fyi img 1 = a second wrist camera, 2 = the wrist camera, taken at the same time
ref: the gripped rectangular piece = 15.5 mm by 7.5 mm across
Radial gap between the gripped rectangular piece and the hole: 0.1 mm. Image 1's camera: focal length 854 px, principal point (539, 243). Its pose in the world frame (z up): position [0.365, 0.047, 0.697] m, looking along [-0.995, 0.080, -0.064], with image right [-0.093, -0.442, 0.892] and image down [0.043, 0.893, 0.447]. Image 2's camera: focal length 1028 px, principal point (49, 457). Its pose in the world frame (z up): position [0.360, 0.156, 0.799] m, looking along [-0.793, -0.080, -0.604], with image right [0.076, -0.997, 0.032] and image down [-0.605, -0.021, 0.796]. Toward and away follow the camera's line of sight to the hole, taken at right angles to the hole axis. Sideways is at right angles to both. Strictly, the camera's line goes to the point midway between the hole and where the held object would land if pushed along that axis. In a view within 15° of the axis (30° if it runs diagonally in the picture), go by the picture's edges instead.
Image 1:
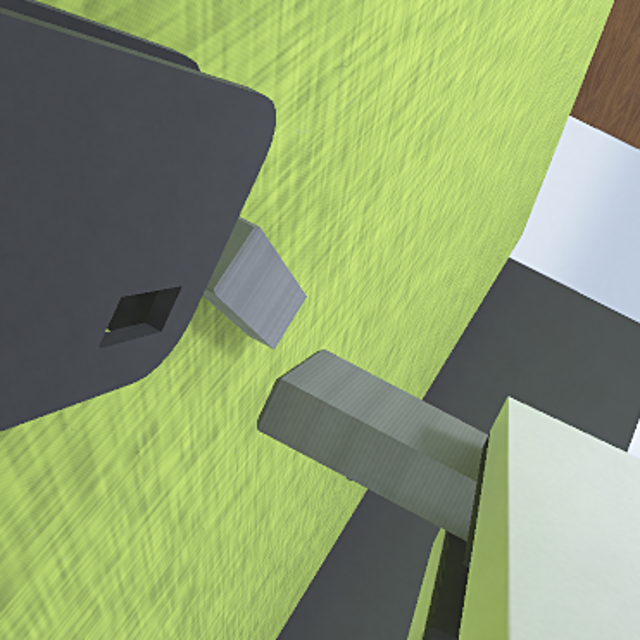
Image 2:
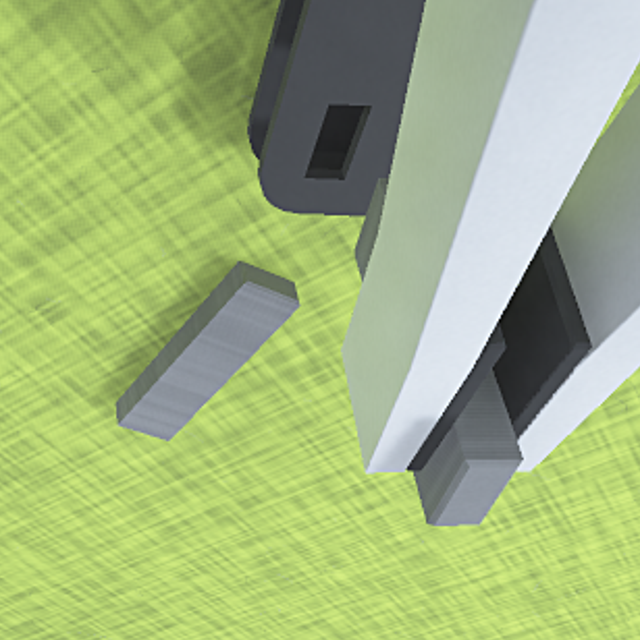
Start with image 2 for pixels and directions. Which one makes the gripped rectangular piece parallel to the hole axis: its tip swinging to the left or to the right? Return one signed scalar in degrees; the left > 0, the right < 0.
2

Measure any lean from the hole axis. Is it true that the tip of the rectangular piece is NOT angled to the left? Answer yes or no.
yes

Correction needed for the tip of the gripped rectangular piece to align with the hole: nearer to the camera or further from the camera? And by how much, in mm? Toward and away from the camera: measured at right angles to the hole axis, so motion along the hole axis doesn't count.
2 mm further

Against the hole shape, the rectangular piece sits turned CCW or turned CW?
CCW

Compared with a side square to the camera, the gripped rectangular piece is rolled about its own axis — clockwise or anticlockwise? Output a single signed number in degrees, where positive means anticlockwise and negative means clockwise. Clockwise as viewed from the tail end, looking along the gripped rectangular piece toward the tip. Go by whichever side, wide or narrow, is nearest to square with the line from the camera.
-27

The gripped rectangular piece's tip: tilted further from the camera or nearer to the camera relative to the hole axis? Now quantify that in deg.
1° nearer

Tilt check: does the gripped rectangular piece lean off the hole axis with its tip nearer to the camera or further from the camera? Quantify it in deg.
1° nearer
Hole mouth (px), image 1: (142, 315)
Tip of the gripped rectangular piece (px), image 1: (288, 384)
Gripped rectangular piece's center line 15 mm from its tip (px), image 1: (387, 436)
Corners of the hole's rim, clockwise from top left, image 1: (121, 297), (182, 285), (161, 331), (97, 349)
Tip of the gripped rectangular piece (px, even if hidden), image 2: (387, 213)
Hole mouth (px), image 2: (337, 143)
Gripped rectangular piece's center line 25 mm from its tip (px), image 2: (422, 326)
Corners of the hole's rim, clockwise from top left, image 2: (329, 104), (372, 106), (344, 179), (304, 178)
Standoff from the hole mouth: 24 mm
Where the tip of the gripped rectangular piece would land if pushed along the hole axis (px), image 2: (356, 125)
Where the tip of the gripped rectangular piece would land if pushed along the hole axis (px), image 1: (134, 303)

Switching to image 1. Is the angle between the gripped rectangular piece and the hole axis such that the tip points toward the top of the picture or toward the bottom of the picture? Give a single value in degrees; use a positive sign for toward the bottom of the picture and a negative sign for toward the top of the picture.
0
